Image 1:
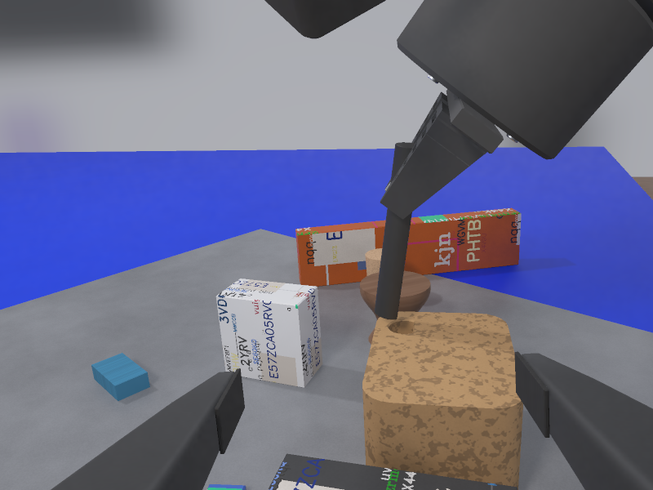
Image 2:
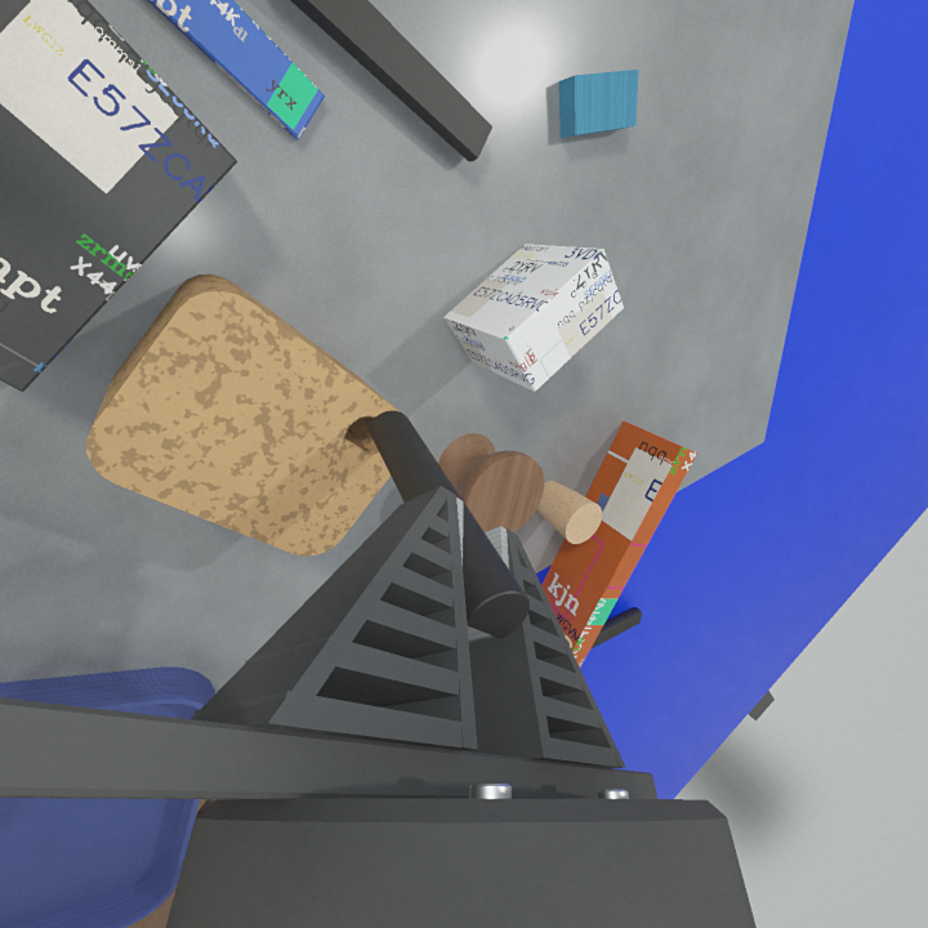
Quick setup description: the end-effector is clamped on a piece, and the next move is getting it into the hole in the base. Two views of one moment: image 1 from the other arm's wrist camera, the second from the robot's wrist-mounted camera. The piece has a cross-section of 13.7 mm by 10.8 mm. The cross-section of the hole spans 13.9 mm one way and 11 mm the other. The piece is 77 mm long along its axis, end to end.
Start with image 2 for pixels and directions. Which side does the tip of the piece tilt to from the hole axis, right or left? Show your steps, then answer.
Tip at (389, 429)
50 mm back along its center line: (446, 528)
If it were straight, that would be at (466, 505)
The difference has a component of 20.2 px left
At about 4.01 px/mm, that's 20.2 / 4.01 = 5.0 mm
Its back end leans asin(5.0 / 50) = 6° that way, so its tip points right
Final answer: Right

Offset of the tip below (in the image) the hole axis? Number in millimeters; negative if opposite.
-3.9

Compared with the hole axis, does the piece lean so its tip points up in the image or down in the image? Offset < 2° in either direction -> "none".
Up
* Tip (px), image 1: (389, 312)
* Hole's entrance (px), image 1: (404, 326)
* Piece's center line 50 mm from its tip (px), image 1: (403, 208)
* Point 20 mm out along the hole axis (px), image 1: (403, 285)
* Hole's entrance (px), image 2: (367, 438)
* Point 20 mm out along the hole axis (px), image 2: (389, 463)
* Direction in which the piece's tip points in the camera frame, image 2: [-0.39, -0.51, 0.77]
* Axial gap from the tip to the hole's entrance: 5.8 mm
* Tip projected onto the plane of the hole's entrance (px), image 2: (383, 423)
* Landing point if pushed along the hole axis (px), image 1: (389, 324)

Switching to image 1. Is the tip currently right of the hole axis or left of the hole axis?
Left

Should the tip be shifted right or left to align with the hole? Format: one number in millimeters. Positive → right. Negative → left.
6.7

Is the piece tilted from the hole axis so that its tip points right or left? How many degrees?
Left, 8°

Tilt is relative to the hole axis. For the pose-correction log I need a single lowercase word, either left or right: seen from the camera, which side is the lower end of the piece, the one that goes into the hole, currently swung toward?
left
